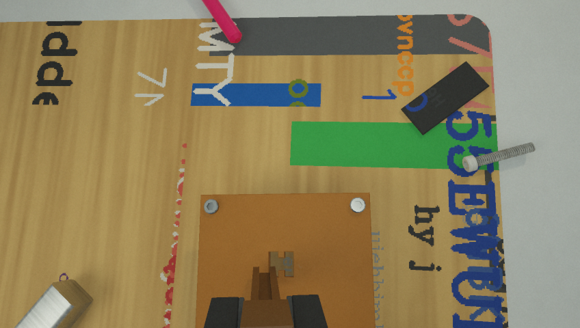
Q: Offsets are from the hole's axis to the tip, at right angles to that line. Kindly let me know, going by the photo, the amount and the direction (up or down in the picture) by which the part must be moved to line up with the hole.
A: Up, 5.0 mm

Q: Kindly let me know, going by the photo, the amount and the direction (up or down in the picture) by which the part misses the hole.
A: Down, 5.0 mm

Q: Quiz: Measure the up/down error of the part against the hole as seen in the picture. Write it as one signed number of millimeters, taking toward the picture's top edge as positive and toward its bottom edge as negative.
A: -5.0 mm

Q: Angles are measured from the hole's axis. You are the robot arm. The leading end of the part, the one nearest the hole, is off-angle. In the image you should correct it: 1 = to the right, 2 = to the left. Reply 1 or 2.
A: 1

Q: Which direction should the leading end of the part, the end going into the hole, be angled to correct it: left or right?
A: right

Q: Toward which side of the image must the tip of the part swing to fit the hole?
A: Right

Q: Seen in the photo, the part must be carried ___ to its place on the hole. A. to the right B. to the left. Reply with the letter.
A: A

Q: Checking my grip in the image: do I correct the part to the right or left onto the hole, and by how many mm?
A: Right, 6.7 mm

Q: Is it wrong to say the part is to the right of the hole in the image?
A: Yes

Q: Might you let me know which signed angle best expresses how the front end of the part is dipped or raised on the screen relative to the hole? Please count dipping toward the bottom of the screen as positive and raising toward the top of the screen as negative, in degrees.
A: -9°
